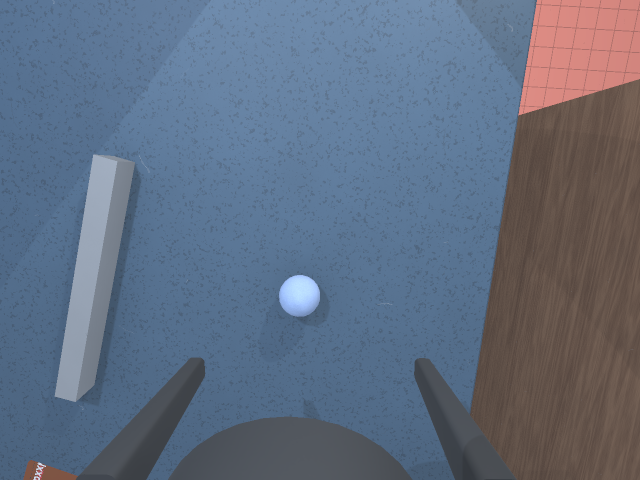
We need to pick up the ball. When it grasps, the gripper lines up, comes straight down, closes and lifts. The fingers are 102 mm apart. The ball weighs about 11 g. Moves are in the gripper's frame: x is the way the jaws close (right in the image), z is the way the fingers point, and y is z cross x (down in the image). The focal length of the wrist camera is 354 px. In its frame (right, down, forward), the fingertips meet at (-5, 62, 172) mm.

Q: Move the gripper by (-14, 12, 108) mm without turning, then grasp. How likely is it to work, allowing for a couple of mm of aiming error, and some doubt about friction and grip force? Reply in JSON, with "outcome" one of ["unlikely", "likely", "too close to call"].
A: {"outcome": "too close to call"}

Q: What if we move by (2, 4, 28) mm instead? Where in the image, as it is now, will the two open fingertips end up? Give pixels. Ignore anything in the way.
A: (226, 347) and (406, 348)
